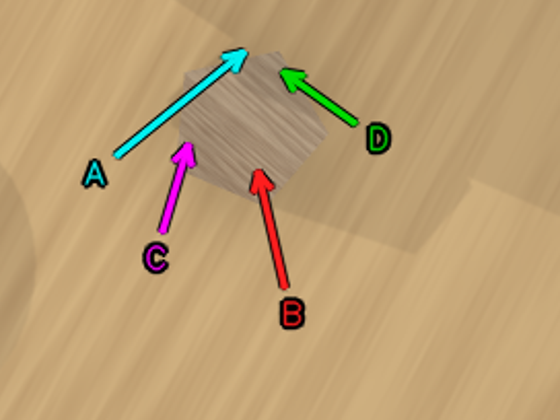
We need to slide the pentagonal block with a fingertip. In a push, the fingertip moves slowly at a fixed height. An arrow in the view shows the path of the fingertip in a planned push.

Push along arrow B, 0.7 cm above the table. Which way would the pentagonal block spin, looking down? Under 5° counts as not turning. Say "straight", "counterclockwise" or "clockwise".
straight
